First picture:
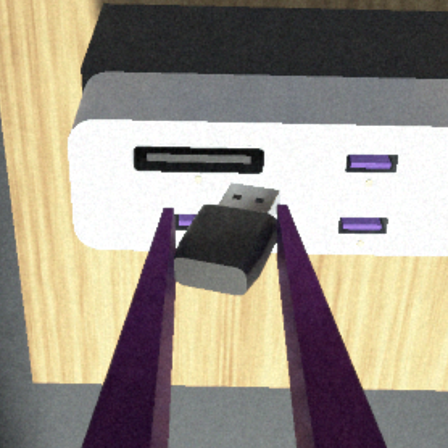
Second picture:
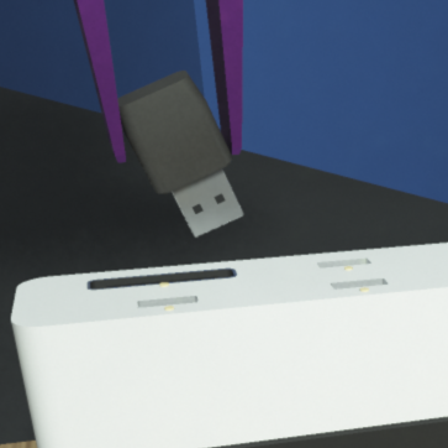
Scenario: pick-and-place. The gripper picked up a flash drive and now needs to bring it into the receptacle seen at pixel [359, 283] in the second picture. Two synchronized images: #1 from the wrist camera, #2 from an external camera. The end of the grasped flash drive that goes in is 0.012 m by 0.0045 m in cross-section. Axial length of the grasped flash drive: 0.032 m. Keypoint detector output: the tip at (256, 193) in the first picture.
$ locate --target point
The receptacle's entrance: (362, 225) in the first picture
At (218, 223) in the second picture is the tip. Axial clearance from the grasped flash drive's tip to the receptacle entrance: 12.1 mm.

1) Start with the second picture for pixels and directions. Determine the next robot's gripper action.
Swing the flash drive's tail end 19° right and 10° away from the camera, pivoting on its tip. Turn it 3° clockwise, as seen from its tail end. Move the flash drive 30.1 mm right and 11.0 mm toward the camera. Then push it straight in.
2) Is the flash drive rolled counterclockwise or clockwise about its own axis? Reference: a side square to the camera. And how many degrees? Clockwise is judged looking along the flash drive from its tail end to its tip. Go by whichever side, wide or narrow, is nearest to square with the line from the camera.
Counterclockwise, 1°
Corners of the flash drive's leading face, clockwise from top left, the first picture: (231, 181), (281, 189), (281, 205), (231, 197)
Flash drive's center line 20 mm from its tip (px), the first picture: (227, 243)
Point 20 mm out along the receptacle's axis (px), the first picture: (375, 269)
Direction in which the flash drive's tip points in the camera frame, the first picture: [0.34, -0.62, 0.71]
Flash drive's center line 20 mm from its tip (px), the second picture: (177, 140)
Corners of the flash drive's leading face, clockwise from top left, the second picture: (191, 231), (240, 209), (244, 215), (195, 238)
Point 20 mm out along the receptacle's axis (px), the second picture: (354, 193)
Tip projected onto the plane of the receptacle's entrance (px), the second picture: (223, 276)
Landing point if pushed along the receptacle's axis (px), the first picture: (253, 169)
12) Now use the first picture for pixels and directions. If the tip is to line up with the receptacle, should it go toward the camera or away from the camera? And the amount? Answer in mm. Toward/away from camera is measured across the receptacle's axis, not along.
Away, 21.7 mm
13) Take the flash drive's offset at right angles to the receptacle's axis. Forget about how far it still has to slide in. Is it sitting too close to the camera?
Yes
